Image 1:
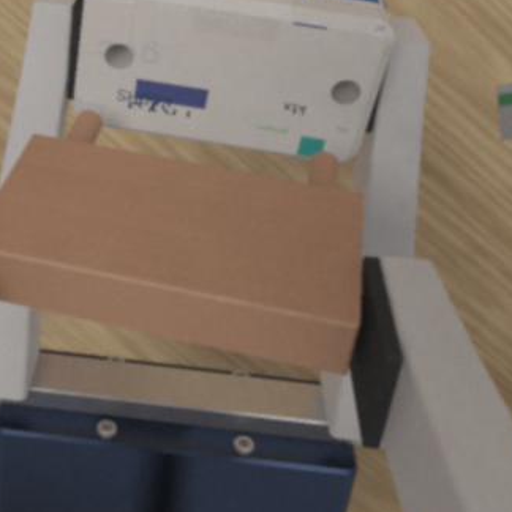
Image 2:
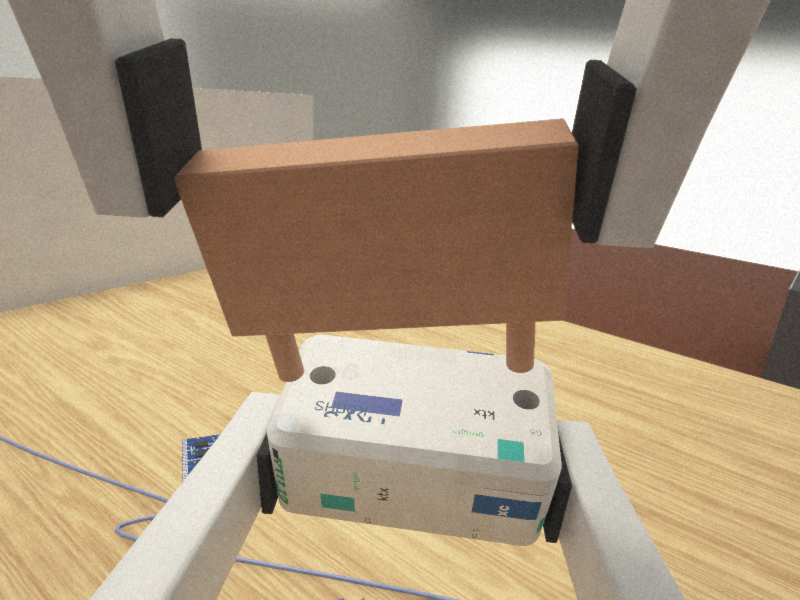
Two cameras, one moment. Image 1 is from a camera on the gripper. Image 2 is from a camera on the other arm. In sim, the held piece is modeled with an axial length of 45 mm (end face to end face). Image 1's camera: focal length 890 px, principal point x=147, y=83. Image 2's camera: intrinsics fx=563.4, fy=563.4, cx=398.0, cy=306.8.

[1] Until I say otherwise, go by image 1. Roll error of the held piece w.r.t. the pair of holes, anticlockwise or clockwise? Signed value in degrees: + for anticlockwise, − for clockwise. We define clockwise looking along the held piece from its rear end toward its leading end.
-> 4
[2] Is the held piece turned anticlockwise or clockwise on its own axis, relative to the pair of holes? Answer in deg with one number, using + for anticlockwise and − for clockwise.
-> 4
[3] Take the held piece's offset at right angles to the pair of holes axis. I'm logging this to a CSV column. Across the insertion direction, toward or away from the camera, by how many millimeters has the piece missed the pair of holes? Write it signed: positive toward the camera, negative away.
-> -7
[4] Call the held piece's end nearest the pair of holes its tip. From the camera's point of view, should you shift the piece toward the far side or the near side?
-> The near side
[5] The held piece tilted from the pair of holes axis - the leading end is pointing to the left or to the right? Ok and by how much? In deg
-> 8° right
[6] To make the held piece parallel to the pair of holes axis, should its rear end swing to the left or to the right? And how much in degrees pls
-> 8° right
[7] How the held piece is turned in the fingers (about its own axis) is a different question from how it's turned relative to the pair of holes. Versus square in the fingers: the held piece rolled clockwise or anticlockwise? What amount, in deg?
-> 0°
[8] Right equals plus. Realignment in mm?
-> 5 mm
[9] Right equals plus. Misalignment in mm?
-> -5 mm
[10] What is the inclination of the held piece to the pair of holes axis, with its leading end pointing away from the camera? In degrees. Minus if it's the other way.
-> 1
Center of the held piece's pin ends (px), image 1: x=205, y=139
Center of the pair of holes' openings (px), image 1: x=232, y=74
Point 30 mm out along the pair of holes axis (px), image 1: x=231, y=168
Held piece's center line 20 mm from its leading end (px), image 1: x=185, y=204
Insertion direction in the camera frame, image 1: [0.09, -0.53, 0.84]
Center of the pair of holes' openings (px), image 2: x=422, y=387
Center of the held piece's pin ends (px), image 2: x=403, y=370
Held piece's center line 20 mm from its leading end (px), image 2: x=391, y=286
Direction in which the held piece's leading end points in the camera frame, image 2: [0.11, 0.80, 0.59]
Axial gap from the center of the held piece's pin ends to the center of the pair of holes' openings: 12 mm
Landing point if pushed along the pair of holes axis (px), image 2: x=401, y=412
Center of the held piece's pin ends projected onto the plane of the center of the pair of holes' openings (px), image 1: x=207, y=104
